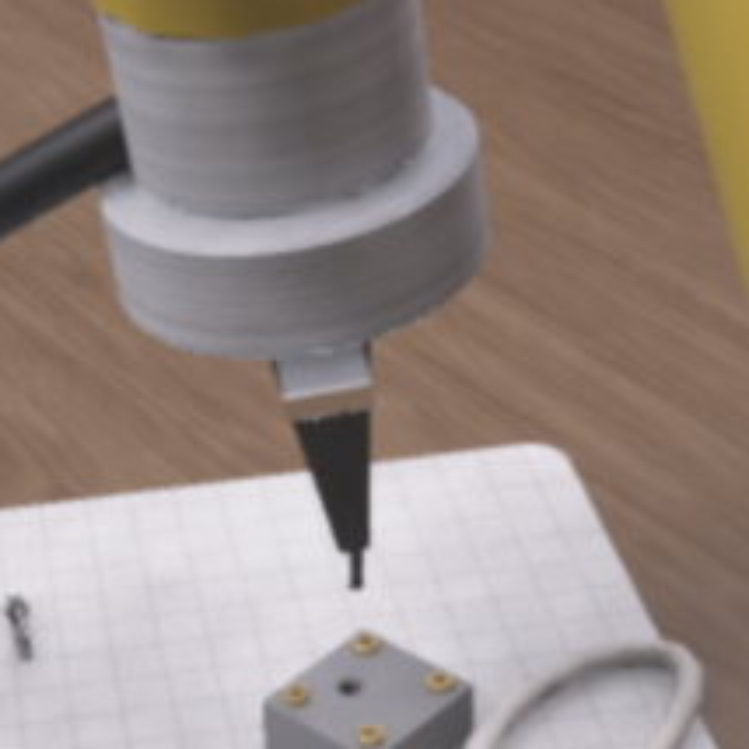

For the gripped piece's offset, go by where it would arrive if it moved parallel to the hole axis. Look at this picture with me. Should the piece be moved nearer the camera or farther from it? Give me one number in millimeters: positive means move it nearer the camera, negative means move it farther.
+3 mm

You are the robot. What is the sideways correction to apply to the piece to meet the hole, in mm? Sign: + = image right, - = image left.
-2 mm

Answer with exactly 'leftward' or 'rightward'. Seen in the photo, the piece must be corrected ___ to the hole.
leftward
